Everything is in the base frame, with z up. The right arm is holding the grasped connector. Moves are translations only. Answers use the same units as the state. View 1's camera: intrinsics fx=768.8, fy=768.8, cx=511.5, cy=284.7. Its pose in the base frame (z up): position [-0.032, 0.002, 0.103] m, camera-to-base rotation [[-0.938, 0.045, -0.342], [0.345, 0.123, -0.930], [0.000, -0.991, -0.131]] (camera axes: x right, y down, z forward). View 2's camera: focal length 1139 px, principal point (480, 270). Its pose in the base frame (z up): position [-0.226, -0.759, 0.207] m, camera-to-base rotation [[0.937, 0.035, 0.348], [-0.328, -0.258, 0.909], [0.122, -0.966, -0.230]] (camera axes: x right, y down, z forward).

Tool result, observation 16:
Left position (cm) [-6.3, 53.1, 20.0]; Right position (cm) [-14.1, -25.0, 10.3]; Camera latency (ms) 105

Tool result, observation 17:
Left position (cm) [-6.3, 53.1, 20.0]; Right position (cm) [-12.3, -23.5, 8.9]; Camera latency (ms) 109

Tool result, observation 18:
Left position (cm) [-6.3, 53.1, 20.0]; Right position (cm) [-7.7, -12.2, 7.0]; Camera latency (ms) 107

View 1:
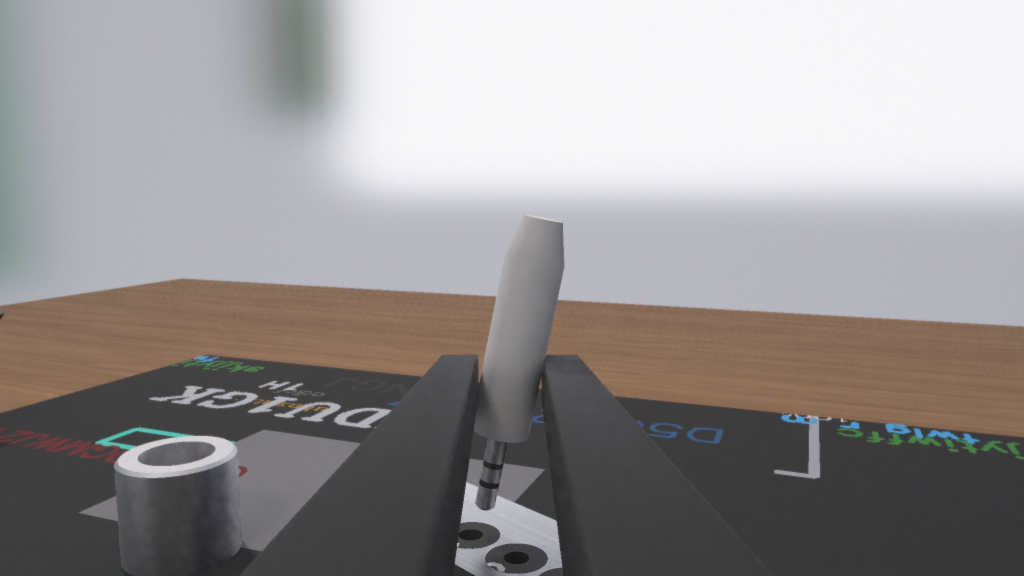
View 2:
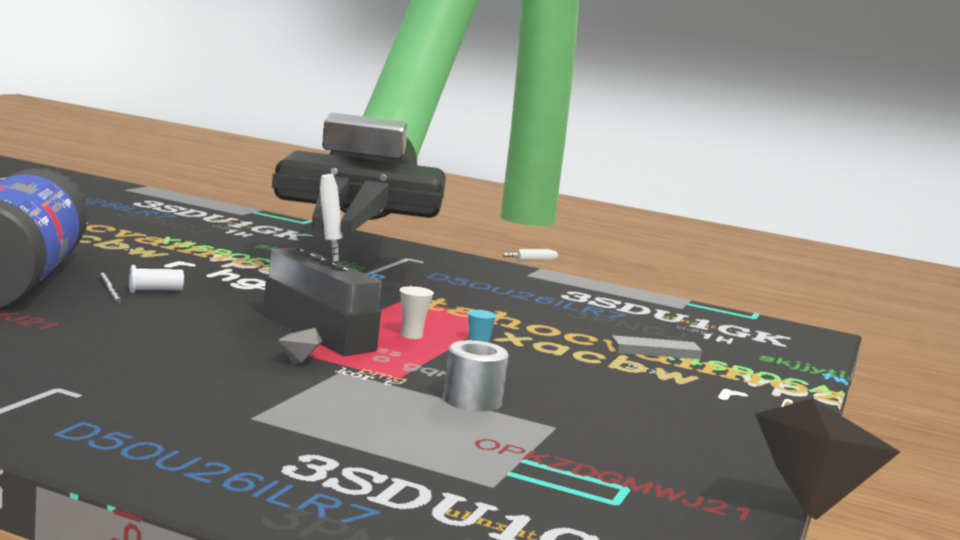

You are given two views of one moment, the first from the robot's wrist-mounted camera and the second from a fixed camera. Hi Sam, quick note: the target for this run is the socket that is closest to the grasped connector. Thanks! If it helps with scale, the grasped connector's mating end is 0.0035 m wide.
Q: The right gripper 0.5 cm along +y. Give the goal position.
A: [-7.7, -11.7, 7.0]
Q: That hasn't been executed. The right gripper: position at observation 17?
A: [-12.3, -23.5, 8.9]
